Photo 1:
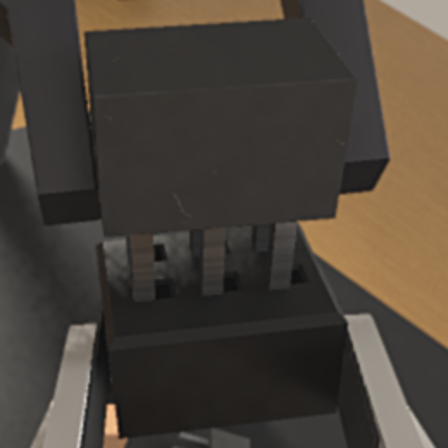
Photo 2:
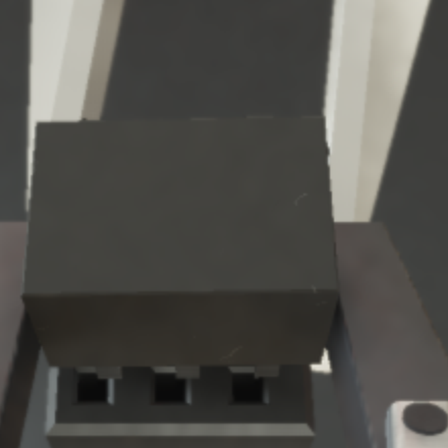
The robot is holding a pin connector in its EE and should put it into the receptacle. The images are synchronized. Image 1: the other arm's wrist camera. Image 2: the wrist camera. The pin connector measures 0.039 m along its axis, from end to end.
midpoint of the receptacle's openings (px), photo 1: (217, 263)
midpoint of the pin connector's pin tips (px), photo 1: (205, 269)
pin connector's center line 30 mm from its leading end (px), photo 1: (210, 110)
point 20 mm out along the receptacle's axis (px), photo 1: (217, 163)
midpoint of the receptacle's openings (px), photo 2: (170, 349)
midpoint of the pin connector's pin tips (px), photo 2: (188, 331)
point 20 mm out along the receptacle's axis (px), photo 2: (169, 296)
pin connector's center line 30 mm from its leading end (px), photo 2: (181, 237)
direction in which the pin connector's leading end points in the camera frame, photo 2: [0.03, 0.45, 0.89]
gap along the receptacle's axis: 0.8 mm
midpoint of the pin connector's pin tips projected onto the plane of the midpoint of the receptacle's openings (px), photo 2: (188, 333)
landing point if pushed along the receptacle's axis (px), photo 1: (205, 273)
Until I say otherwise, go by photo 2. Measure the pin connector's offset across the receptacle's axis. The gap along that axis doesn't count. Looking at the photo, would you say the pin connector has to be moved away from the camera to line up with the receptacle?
No
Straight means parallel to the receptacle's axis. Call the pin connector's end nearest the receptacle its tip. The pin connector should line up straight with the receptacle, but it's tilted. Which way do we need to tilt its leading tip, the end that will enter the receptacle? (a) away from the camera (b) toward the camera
a
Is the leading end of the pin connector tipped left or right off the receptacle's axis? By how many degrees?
right, 2 deg
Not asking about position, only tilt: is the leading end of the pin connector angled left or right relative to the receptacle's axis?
right
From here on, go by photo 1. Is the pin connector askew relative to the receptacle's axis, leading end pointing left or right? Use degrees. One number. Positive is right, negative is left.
-2
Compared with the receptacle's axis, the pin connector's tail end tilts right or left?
right
